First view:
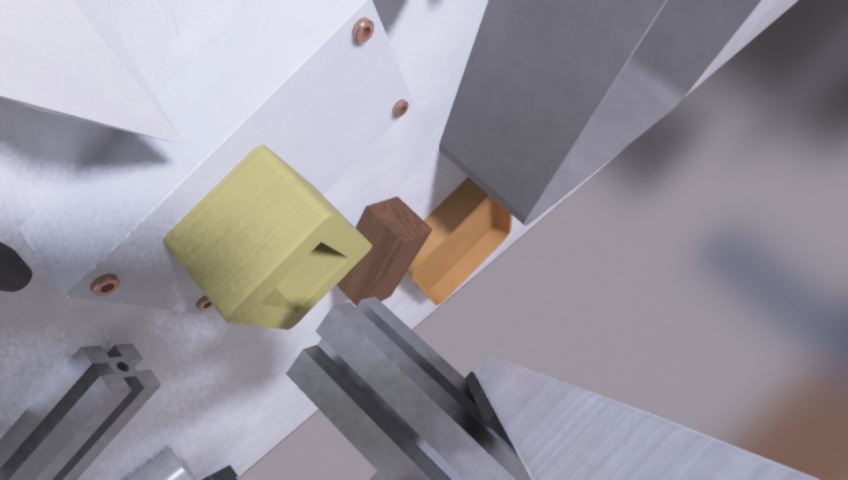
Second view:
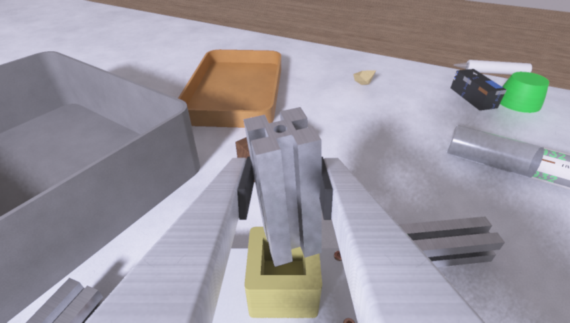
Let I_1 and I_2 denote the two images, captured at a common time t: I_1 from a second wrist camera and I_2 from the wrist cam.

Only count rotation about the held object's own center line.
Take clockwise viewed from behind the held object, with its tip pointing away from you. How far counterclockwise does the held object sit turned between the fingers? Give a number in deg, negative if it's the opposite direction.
+16.1

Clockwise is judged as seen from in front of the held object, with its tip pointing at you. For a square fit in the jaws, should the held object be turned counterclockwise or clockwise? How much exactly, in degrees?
Counterclockwise, 16.1°

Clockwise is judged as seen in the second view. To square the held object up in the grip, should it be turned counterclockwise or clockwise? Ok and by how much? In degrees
Clockwise, 16.1°
